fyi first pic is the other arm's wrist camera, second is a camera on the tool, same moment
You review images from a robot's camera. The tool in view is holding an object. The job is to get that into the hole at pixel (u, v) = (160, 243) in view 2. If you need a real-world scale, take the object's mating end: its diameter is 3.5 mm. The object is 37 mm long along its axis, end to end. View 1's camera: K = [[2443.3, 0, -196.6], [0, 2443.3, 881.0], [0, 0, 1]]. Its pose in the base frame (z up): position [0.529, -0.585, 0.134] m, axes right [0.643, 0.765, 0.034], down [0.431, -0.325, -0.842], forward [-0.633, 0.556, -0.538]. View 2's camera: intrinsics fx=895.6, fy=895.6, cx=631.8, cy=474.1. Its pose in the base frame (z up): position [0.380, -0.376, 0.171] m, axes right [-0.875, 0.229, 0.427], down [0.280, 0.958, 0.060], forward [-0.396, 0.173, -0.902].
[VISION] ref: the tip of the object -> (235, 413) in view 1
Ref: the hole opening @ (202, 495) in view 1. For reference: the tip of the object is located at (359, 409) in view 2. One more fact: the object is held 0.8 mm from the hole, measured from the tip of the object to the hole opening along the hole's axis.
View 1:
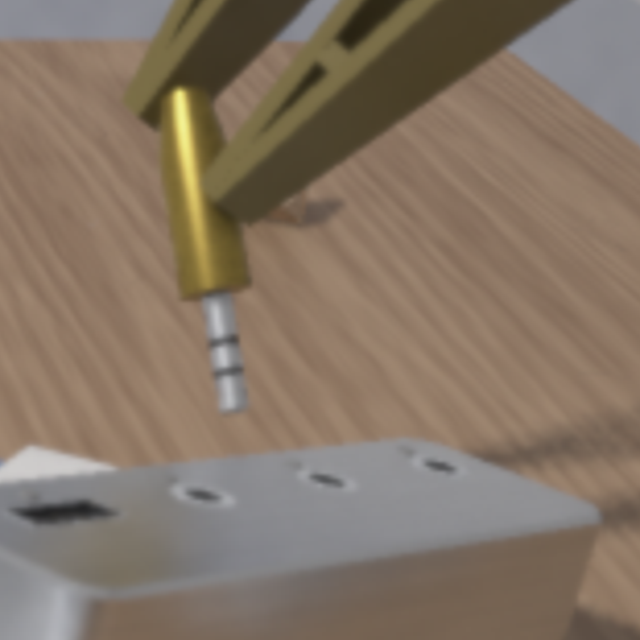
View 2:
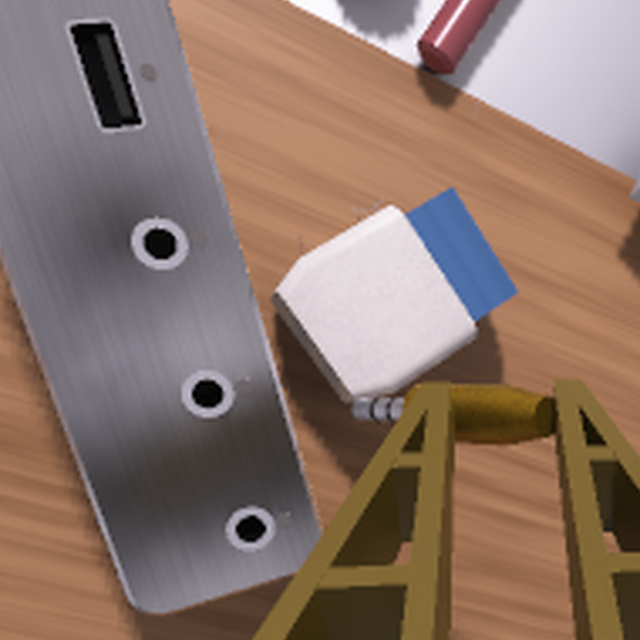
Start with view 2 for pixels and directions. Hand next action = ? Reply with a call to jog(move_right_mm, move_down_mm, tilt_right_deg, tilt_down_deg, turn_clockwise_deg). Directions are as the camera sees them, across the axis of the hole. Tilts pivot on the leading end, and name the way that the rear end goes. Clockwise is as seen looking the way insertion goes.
jog(-24.3, -24.5, -30, 4, 0)
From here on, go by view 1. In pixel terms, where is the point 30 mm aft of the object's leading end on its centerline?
(193, 154)
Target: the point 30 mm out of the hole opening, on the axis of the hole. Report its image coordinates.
(273, 203)
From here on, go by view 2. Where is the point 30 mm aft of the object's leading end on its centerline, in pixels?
(508, 415)
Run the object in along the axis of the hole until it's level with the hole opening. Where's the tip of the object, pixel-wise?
(358, 408)
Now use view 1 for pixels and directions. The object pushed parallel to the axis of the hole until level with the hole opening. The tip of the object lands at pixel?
(233, 420)
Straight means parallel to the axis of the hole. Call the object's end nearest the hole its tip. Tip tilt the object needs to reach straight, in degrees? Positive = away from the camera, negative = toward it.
+20°
